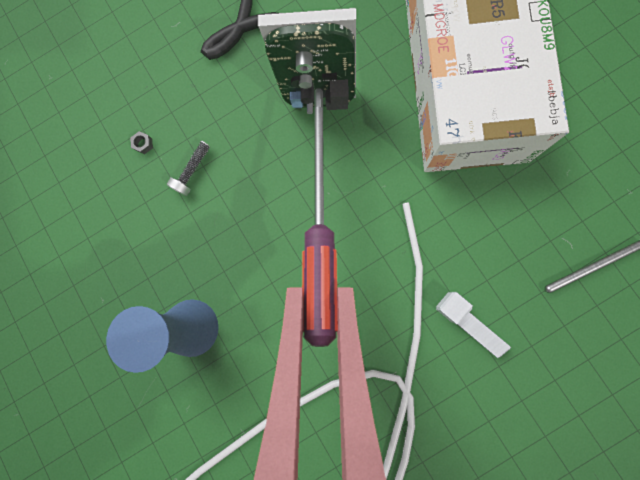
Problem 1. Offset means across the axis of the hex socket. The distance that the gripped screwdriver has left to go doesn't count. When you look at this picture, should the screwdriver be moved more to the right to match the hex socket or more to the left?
left

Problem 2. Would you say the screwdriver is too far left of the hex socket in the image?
No

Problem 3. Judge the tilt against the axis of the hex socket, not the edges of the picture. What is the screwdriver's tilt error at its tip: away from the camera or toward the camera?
The tip is off by 13° away from the camera.

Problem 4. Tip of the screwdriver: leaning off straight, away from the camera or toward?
Away

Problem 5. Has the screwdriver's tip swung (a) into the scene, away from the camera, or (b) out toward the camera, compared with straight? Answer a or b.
a

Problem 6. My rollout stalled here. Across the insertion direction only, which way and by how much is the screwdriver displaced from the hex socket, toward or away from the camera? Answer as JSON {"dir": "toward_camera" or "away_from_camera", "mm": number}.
{"dir": "away_from_camera", "mm": 14.3}

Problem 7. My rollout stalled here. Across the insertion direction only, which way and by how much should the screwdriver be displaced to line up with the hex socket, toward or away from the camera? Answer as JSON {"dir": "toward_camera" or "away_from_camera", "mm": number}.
{"dir": "toward_camera", "mm": 14.3}

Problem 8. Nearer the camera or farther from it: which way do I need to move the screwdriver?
Nearer the camera.
